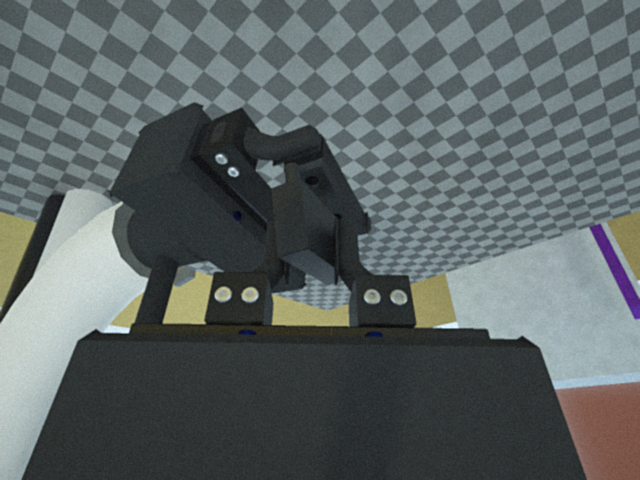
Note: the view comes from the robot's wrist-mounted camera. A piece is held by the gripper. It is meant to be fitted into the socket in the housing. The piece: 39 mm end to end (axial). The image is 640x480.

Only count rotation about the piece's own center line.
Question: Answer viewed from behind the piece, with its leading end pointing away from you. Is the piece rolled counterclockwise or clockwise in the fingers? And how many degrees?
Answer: 25 degrees counterclockwise
